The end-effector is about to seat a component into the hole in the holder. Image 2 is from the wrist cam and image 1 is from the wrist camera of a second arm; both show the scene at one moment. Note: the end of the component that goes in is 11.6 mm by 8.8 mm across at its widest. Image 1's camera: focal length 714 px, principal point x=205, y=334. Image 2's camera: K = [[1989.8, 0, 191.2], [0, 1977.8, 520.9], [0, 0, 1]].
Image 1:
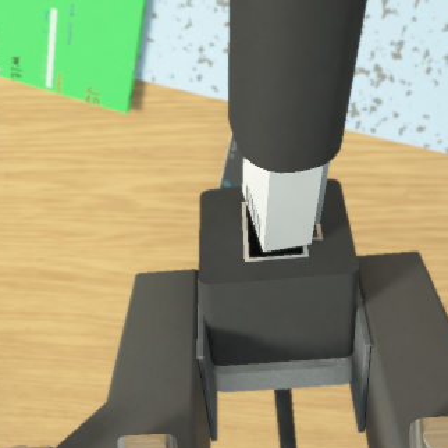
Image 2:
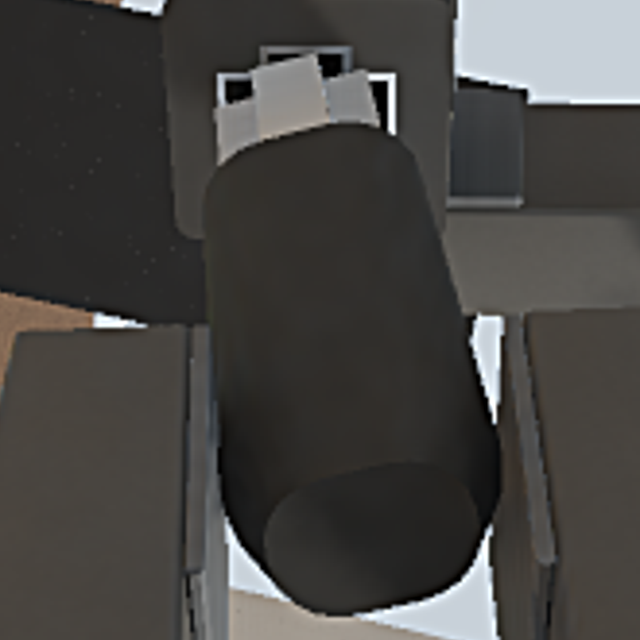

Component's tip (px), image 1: x=275, y=218
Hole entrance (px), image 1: x=273, y=228
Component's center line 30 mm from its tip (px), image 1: x=294, y=14
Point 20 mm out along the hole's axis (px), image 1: x=266, y=94
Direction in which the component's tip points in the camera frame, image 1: [0.02, 0.57, 0.82]
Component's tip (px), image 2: x=299, y=126
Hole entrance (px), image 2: x=306, y=123
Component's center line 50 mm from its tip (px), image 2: x=361, y=478
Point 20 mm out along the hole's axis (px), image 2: x=281, y=261
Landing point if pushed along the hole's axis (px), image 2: x=301, y=118
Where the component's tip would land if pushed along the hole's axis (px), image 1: x=276, y=226

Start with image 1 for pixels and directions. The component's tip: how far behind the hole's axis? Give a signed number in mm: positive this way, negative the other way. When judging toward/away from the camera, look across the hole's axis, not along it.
0.4

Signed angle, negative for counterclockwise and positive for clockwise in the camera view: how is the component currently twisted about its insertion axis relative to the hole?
-11.7°

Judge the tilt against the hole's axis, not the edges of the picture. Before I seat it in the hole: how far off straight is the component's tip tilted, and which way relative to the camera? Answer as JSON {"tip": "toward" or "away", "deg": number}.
{"tip": "away", "deg": 9.1}

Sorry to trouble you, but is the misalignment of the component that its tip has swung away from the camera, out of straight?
Yes

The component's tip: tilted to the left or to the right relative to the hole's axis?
Left

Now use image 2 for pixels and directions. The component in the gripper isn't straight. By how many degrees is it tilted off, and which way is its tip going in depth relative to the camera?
6.9°, tip away from the camera

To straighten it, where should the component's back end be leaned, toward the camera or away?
It should be leaned away from the camera.

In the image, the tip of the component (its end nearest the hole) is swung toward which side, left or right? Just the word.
left

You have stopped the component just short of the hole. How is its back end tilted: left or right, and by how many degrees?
Right, 8.0°
